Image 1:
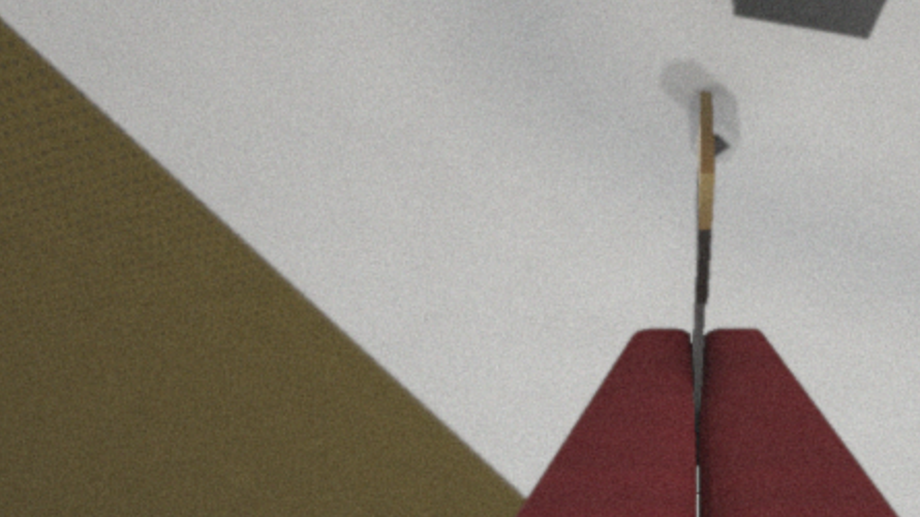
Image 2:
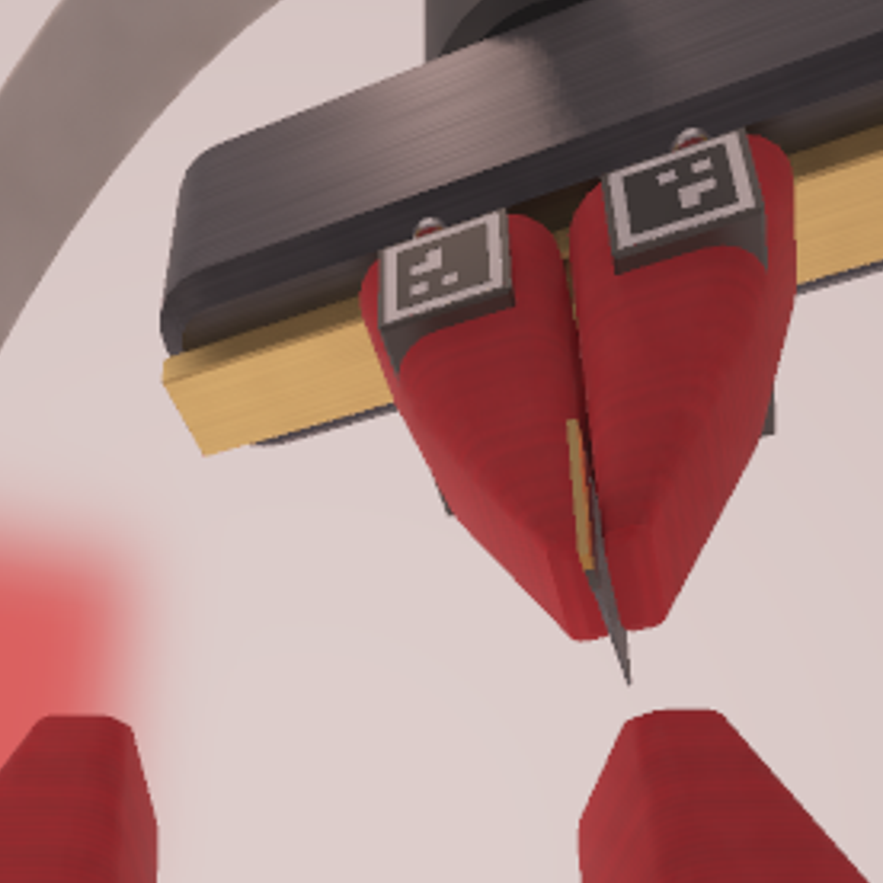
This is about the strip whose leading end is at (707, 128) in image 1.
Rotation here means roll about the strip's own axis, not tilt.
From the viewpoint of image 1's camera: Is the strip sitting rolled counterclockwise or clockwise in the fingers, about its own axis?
clockwise
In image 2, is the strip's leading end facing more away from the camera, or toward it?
toward
